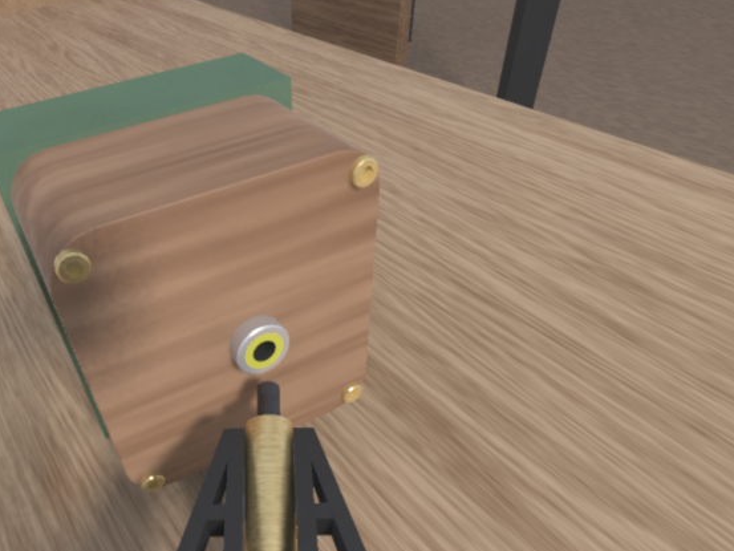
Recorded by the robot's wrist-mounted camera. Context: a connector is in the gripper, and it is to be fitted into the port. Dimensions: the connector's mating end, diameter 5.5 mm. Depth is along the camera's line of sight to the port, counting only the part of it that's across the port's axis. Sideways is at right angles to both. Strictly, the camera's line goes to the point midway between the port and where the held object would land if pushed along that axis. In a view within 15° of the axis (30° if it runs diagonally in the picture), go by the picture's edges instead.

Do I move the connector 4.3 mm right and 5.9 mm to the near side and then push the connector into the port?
Not yet. Tilt the connector's rear end 31° right and 2° to the near side, pivoting on its tip. Then make that move, and push it straight in.

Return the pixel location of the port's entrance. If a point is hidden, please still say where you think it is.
(264, 351)

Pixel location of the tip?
(268, 384)

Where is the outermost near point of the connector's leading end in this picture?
(264, 381)

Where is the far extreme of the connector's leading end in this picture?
(271, 388)

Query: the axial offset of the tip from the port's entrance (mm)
3.9

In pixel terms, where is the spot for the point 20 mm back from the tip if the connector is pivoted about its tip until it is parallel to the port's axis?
(311, 440)

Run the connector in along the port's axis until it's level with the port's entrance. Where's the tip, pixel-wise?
(260, 375)

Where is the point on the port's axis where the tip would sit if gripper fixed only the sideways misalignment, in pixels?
(272, 360)
